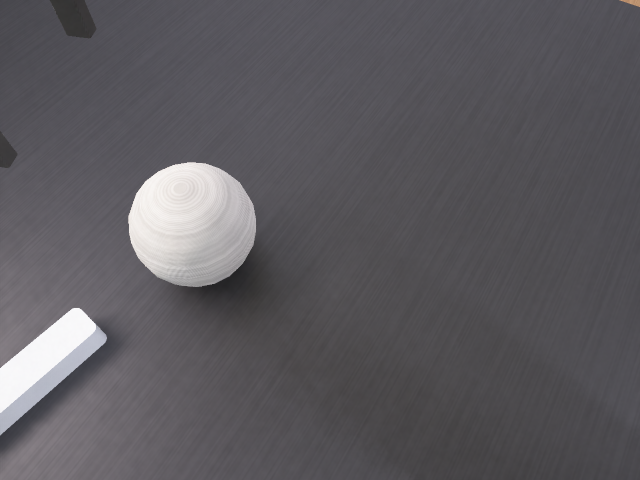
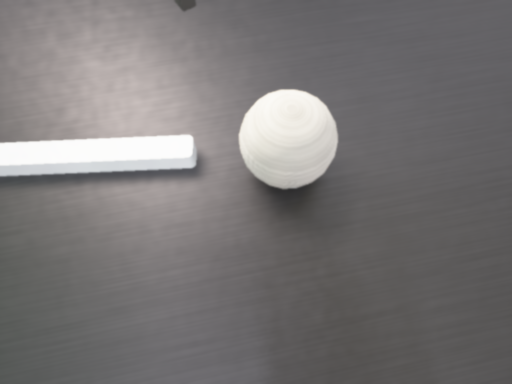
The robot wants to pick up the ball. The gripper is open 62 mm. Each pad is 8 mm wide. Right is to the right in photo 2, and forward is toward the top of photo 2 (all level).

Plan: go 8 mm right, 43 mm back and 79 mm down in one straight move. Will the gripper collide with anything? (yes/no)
yes
